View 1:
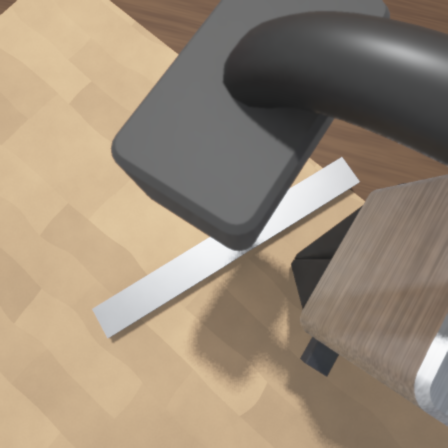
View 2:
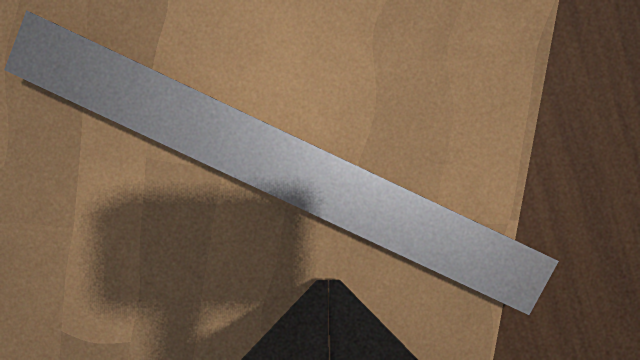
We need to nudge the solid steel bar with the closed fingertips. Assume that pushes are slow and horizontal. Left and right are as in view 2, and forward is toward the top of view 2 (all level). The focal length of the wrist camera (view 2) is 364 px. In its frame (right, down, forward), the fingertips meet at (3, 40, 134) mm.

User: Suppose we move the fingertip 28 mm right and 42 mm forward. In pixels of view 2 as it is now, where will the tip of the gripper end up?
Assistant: (406, 176)

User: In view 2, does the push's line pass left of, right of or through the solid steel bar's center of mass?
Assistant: Right of it

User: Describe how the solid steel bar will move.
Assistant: It slides, and turns counterclockwise by about 15° (seen from above).
